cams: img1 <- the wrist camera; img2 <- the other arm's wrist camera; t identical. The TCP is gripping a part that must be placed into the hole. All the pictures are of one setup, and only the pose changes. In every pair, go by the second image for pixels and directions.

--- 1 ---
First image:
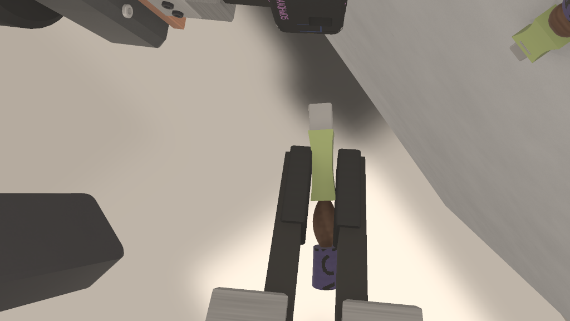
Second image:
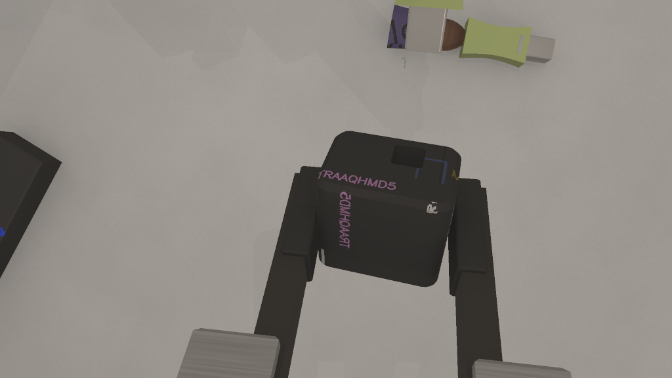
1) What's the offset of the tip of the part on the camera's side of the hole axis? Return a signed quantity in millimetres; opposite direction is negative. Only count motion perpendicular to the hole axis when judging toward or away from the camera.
-1.8

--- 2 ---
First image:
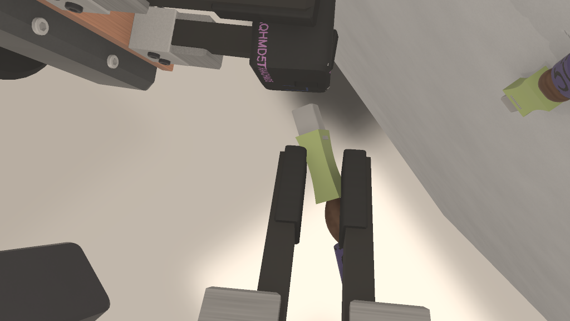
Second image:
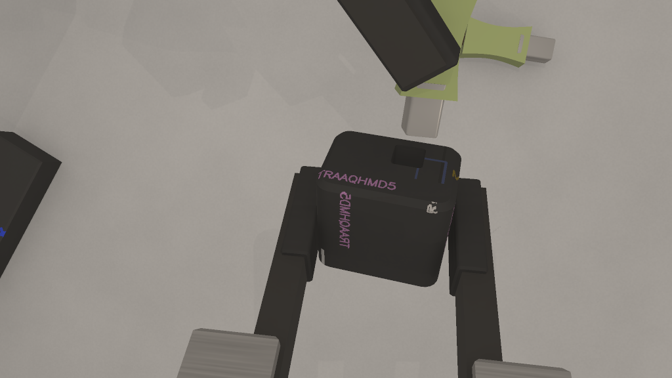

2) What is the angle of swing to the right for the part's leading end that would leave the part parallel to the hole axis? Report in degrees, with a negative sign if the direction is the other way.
+2

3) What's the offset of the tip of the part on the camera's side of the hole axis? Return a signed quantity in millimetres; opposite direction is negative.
0.0

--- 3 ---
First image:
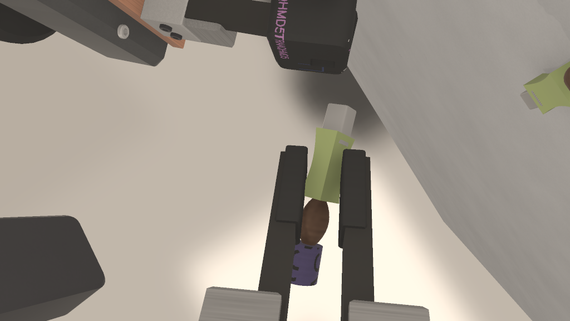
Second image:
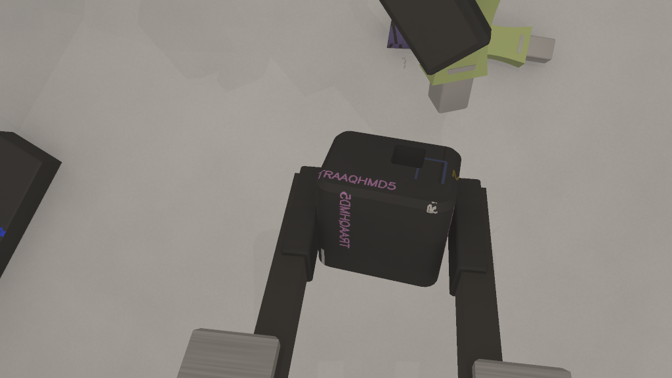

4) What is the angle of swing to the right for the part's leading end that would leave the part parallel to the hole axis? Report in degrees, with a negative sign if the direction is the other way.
0

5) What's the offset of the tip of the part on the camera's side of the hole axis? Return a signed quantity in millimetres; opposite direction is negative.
-7.3

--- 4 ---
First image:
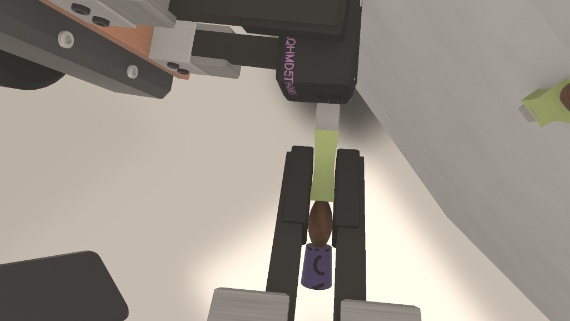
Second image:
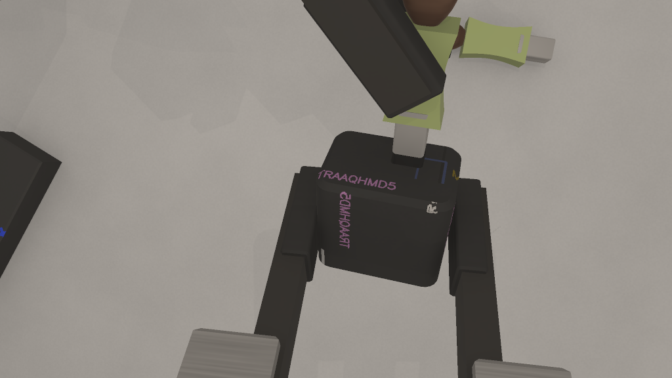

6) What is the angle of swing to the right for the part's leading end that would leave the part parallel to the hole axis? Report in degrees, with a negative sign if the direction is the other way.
0

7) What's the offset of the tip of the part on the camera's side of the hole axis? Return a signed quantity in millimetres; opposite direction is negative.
0.0

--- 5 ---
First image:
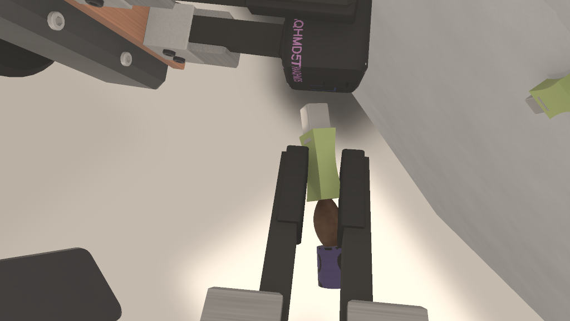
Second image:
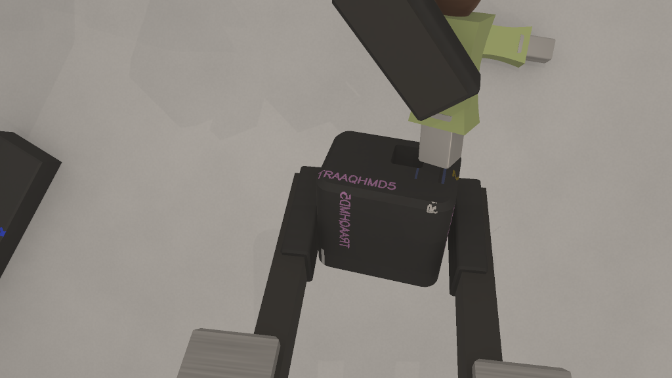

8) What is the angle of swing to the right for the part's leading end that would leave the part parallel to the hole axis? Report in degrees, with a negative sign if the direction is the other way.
-4

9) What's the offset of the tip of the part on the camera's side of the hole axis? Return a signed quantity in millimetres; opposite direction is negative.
+6.3

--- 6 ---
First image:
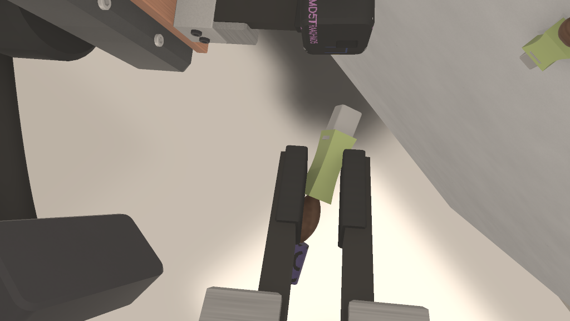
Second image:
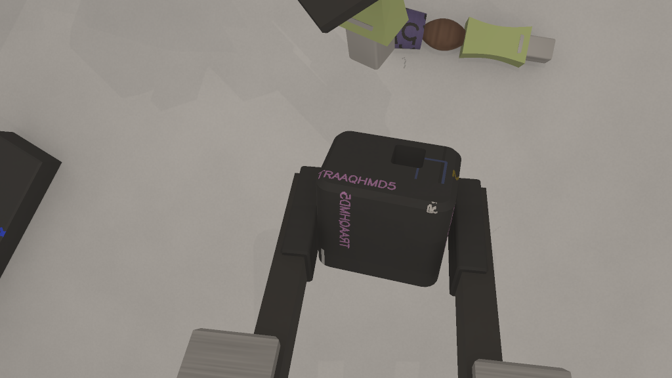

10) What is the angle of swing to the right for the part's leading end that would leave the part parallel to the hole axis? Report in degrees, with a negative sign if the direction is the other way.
-4

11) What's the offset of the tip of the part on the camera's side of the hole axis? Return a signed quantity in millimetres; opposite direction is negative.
-1.6
